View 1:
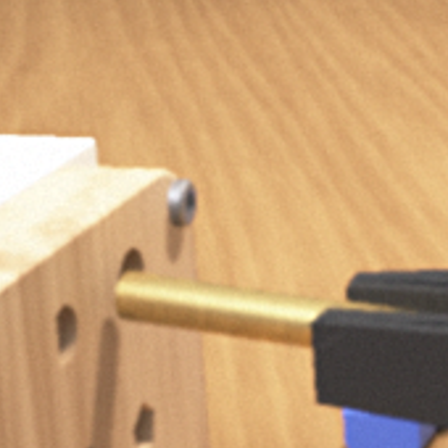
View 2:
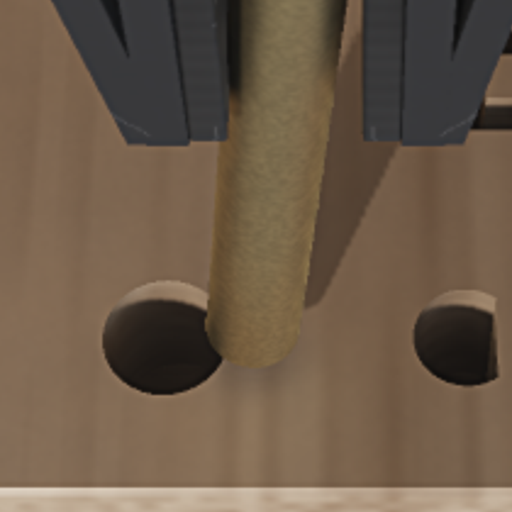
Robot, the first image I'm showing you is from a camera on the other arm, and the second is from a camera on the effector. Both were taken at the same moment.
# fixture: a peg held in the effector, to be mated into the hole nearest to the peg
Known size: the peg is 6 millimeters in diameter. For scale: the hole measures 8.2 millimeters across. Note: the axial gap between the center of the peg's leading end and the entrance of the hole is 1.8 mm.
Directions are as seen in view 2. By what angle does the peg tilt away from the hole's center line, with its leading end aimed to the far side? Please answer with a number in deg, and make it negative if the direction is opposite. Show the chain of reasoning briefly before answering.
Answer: Leading end at (253, 326)
30 mm back along its center line: (281, 56)
If it were straight, that would be at (228, 75)
The difference has a component of 13.6 px to the far side
At about 16.19 px/mm, that's 13.6 / 16.19 = 0.8 mm
Its rear end leans asin(0.8 / 30) = 2° that way, so its leading end points to the near side
Answer: -2
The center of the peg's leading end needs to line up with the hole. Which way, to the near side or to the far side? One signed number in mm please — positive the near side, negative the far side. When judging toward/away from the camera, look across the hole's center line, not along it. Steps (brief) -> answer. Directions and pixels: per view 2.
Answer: View 2: leading end at (253, 326), hole at (165, 337)
View 1: leading end at (127, 295), hole at (132, 280)
Let g be the gap along the axis, d the offset away from view 2's camera, and s the offset to the right in view 2
s ≈ 5.7 mm
In view 2 it looks -0.3 mm out along the axis: 0.44 g + 0.9 d - 0.04 s = -0.3
In view 1 it looks -0.5 mm out along the axis: 0.92 g + 0.2 d - 0.35 s = -0.5
Solving: g = 1.8 mm, d = -1.0 mm
Answer: -1.0
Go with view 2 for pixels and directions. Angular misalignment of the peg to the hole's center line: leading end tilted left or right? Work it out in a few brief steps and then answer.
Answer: Leading end at (253, 326)
30 mm back along its center line: (281, 56)
If it were straight, that would be at (228, 75)
The difference has a component of 56.0 px right
At about 19.12 px/mm, that's 56.0 / 19.12 = 2.9 mm
Its rear end leans asin(2.9 / 30) = 6° that way, so its leading end points left
Answer: Left
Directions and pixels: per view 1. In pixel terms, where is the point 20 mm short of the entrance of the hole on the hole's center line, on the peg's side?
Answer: (284, 289)
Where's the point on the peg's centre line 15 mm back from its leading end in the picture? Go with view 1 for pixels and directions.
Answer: (238, 312)
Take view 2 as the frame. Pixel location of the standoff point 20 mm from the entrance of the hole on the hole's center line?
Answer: (138, 185)
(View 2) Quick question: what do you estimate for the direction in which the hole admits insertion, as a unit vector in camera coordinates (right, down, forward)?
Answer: [0.00, 0.47, 0.88]
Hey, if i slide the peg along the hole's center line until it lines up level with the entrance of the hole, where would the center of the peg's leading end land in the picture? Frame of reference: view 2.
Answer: (254, 338)
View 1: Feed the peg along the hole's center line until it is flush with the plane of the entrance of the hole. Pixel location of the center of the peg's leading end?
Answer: (113, 294)
